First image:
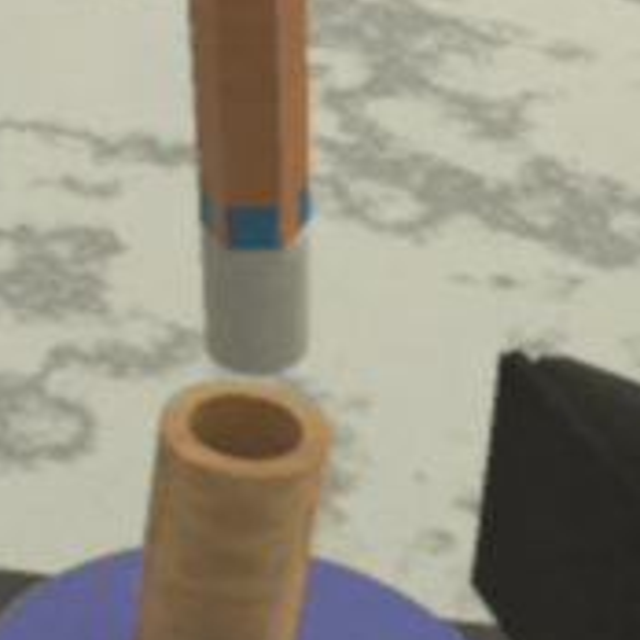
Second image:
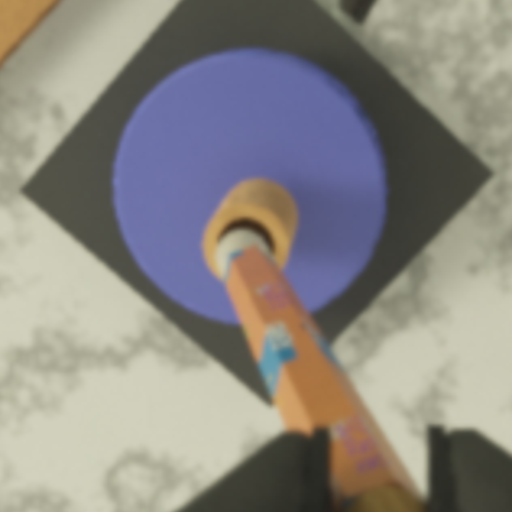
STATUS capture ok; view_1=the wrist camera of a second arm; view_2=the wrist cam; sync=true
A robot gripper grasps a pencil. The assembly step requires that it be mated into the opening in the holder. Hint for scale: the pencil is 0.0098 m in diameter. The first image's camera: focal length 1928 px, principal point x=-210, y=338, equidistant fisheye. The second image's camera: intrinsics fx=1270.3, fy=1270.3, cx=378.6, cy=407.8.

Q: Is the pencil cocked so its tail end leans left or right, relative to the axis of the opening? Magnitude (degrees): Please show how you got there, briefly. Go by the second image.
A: Leading end at x=241, y=255
50 mm back along its center line: x=275, y=320
If it were straight, that would be at x=209, y=323
The difference has a component of 65.2 px right
At about 6.66 px/mm, that's 65.2 / 6.66 = 9.8 mm
Its tail end leans asin(9.8 / 50) = 11° that way, so its leading end points left
Answer: 11 deg right
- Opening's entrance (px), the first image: x=245, y=426
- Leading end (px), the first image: x=257, y=350
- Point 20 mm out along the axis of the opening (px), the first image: x=273, y=240
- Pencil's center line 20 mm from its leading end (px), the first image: x=253, y=169
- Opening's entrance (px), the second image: x=245, y=246
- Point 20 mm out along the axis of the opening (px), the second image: x=235, y=268
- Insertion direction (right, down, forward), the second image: [-0.01, -0.32, 0.95]
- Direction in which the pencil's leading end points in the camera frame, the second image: [-0.20, -0.31, 0.93]
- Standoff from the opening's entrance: 8.5 mm
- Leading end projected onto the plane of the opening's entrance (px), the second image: x=245, y=246
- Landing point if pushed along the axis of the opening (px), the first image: x=245, y=426
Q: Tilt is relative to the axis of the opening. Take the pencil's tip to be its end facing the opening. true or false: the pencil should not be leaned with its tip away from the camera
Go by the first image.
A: true
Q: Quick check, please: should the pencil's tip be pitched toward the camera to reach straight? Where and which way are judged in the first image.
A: Yes
